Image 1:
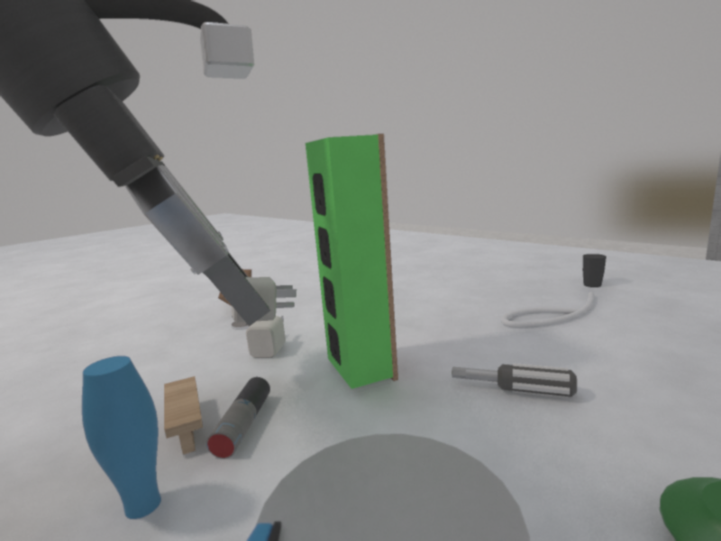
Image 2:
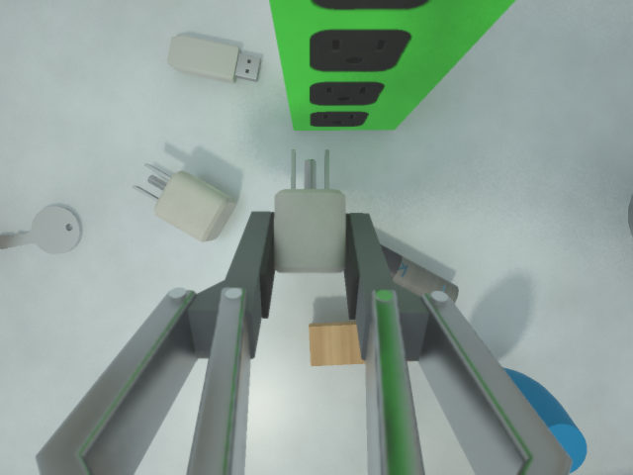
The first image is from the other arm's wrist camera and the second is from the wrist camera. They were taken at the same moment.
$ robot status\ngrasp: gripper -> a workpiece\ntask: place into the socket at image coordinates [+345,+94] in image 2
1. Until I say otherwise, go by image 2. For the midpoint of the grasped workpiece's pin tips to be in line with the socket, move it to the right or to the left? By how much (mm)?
Right, 13.9 mm
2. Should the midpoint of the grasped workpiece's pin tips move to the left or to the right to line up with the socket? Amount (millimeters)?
Right, 13.9 mm
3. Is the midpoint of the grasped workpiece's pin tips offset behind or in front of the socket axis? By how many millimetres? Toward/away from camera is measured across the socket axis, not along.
In front, 1.5 mm
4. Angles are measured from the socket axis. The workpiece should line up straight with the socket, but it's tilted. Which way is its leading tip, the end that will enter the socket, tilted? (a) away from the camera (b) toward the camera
a
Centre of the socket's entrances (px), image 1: [329, 297]
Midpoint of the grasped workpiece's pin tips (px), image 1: [294, 297]
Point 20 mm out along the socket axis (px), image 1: [304, 302]
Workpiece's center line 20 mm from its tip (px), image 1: [268, 298]
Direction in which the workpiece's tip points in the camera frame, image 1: [0.93, -0.02, 0.38]
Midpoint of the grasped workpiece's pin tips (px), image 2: [310, 156]
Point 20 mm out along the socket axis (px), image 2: [345, 146]
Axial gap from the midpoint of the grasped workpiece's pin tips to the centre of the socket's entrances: 24.0 mm
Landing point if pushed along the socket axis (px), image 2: [309, 94]
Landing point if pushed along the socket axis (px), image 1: [323, 291]
